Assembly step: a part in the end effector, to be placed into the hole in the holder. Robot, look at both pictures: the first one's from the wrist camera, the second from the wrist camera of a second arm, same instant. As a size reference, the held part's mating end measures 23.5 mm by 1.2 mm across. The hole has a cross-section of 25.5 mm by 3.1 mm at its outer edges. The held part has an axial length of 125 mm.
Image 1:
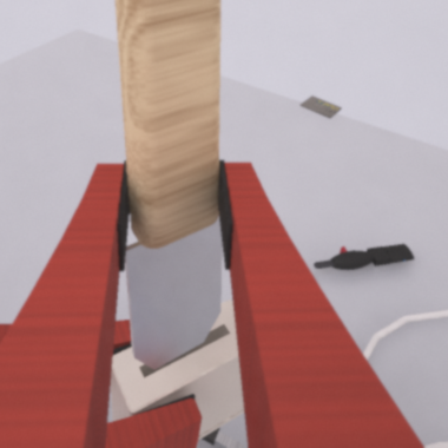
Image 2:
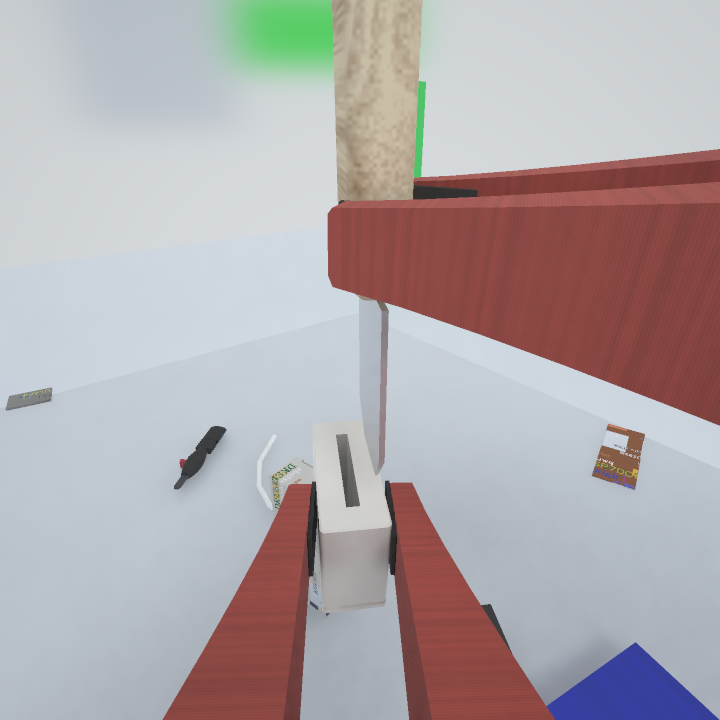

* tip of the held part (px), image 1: (179, 354)
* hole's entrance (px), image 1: (186, 349)
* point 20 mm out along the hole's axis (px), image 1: (187, 296)
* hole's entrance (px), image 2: (346, 466)
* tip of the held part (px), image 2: (370, 453)
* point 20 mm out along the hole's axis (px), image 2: (347, 398)
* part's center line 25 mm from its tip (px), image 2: (371, 358)
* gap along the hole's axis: 7.7 mm
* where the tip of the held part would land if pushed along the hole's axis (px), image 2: (369, 479)
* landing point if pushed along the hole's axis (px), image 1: (178, 374)

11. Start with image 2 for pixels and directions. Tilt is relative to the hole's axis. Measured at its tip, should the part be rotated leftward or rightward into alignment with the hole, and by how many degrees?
Leftward, 2°

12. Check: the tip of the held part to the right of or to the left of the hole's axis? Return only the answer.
right

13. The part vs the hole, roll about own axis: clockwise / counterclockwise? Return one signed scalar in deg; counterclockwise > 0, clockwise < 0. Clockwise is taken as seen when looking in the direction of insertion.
1

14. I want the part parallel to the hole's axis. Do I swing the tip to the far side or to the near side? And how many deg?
1 degree to the near side

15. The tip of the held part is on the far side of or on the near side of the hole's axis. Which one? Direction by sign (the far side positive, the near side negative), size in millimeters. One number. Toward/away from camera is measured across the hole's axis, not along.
-4.0

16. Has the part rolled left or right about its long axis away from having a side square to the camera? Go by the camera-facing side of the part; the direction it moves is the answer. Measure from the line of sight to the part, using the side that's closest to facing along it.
right

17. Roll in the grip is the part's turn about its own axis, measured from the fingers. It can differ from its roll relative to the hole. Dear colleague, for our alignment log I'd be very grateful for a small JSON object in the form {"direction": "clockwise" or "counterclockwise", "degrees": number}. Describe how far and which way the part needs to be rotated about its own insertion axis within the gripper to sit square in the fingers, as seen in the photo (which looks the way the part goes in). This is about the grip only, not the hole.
{"direction": "clockwise", "degrees": 28}

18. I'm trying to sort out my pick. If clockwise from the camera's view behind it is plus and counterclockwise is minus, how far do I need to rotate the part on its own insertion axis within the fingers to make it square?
28°

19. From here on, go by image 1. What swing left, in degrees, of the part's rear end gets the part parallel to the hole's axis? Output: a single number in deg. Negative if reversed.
-2

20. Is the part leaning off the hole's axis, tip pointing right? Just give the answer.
yes
